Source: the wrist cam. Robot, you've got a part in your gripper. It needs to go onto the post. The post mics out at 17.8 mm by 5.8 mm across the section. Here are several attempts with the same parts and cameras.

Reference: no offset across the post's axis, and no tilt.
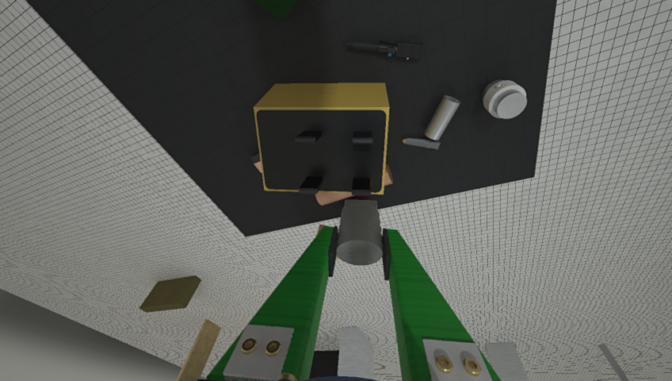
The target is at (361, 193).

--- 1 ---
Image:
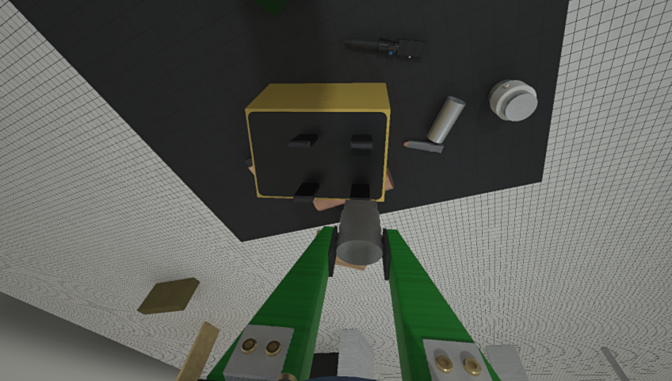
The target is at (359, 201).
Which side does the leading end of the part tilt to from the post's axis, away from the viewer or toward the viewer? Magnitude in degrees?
0 degrees
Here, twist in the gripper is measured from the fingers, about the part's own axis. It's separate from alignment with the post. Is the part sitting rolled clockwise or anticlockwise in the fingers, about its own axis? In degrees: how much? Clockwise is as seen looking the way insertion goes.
0 degrees
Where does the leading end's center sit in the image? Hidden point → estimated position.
(360, 207)
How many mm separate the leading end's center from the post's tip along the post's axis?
11.5 mm

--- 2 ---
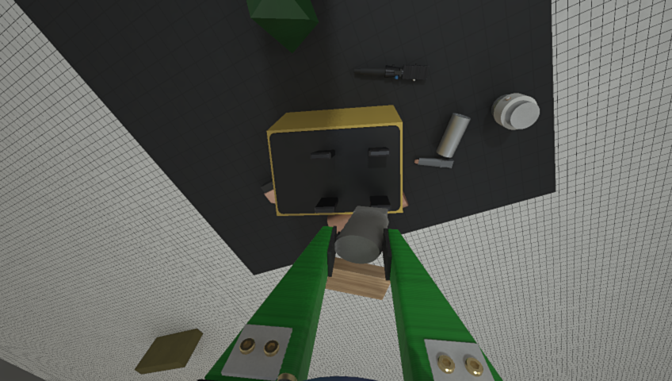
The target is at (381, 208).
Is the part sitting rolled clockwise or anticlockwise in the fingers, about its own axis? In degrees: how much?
0 degrees
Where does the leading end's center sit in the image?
(371, 214)
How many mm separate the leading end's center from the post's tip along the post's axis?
Unclear at this size: roughly 0 to 18 mm. A closer look would help.

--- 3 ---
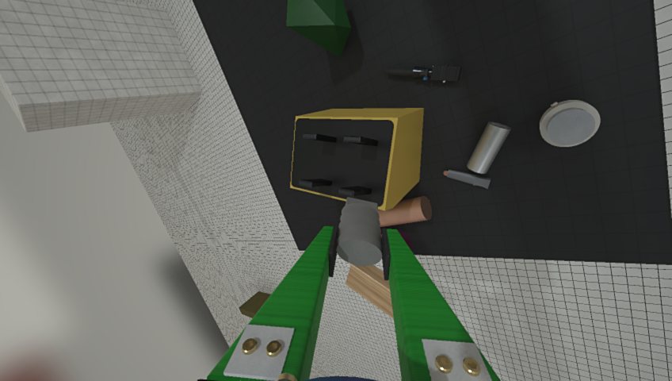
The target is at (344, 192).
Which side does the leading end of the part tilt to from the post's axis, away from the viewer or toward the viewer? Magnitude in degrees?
away, 25 degrees
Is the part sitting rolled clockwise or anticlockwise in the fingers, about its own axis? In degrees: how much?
clockwise, 11 degrees
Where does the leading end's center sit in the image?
(360, 207)
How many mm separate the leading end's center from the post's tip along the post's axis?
13.1 mm

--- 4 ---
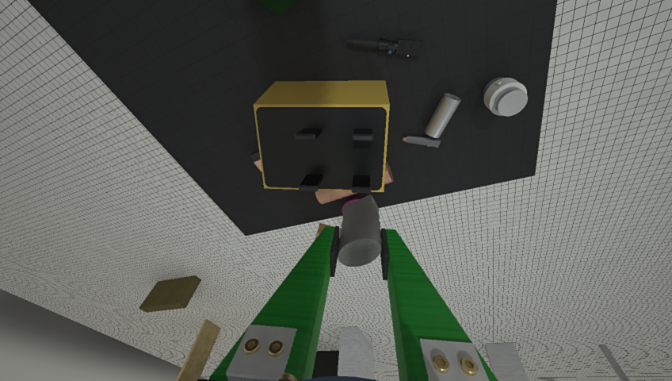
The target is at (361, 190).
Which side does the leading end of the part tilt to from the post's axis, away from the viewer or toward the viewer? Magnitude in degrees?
0 degrees
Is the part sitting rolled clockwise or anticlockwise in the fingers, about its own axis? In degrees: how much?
anticlockwise, 29 degrees
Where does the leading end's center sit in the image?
(360, 207)
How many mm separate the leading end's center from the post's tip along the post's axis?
29.2 mm

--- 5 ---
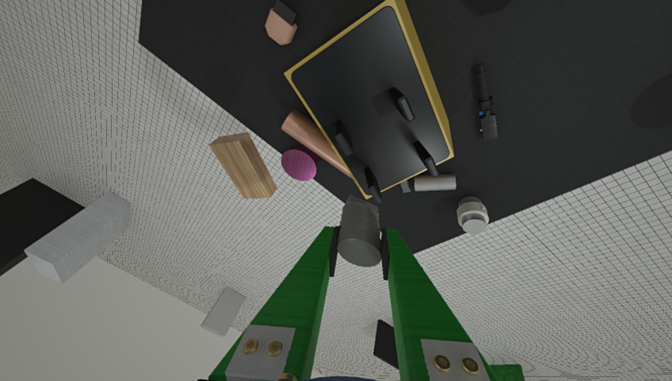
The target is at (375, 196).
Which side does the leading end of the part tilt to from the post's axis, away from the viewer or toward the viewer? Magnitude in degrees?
away, 11 degrees
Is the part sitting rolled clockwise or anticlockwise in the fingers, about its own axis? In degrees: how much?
clockwise, 23 degrees
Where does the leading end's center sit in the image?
(360, 207)
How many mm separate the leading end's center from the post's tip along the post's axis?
2.8 mm

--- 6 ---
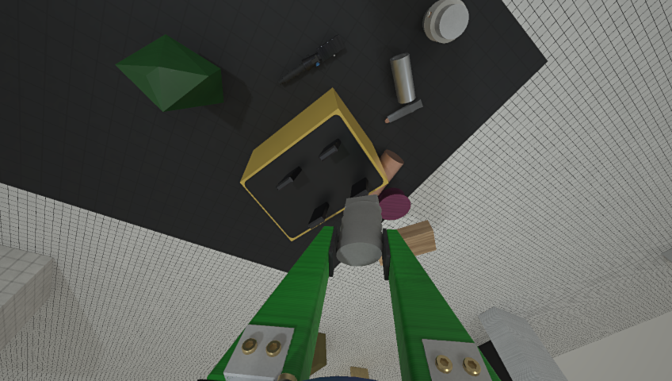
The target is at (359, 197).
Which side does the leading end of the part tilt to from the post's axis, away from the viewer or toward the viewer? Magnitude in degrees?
toward, 4 degrees
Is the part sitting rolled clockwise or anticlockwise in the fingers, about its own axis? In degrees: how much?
anticlockwise, 12 degrees
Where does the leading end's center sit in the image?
(363, 203)
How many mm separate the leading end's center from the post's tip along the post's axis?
22.2 mm
